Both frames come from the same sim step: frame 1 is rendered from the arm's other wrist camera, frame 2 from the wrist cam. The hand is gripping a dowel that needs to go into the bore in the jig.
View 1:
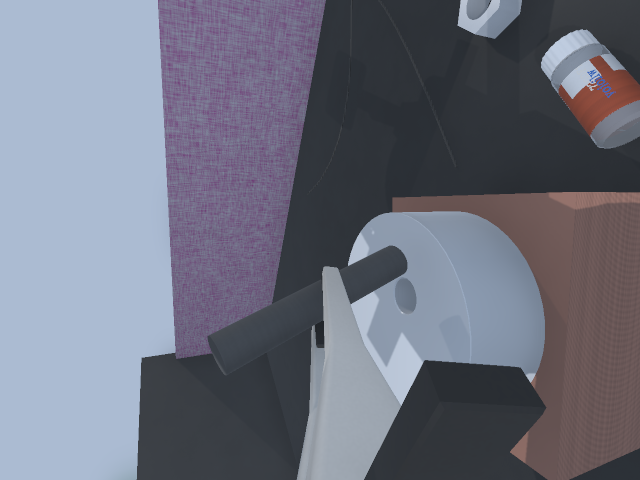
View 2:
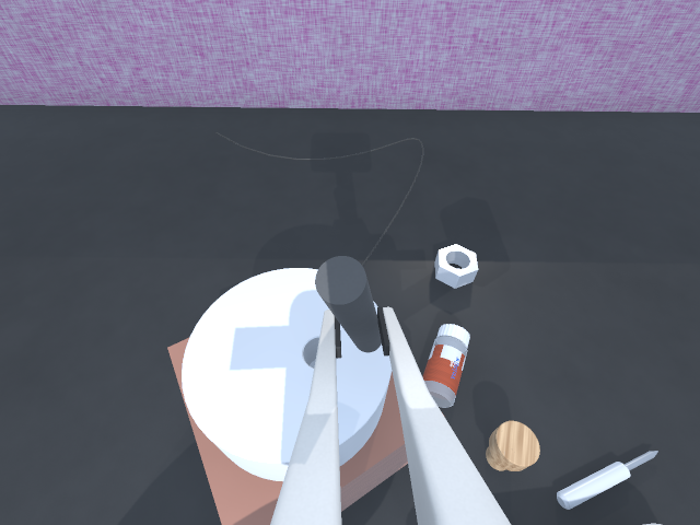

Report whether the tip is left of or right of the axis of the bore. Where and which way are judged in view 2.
Right
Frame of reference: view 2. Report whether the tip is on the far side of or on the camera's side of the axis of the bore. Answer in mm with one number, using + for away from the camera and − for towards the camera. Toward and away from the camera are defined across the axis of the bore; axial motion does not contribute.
0
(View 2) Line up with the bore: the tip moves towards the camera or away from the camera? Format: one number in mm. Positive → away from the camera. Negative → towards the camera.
0
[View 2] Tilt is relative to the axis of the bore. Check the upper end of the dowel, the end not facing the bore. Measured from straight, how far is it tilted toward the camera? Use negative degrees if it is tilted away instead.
18°
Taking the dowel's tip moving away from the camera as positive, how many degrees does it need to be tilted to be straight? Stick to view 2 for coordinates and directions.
-18°
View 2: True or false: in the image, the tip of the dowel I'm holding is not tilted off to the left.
True
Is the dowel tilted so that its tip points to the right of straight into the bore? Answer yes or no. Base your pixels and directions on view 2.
yes
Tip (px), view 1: [395, 260]
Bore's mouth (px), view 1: [404, 296]
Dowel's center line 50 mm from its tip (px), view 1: [300, 310]
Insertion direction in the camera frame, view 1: [0.93, -0.04, 0.37]
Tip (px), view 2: [368, 337]
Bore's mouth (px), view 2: [320, 352]
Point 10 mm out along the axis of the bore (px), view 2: [319, 342]
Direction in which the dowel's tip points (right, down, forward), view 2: [0.14, 0.38, 0.91]
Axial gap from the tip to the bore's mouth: 14 mm
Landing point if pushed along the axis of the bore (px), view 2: [366, 351]
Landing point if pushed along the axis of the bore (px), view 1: [420, 258]
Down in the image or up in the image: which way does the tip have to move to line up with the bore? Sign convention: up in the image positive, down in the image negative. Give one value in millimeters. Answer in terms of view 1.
-17
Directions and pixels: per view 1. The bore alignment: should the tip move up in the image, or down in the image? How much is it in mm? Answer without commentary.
Down, 17 mm
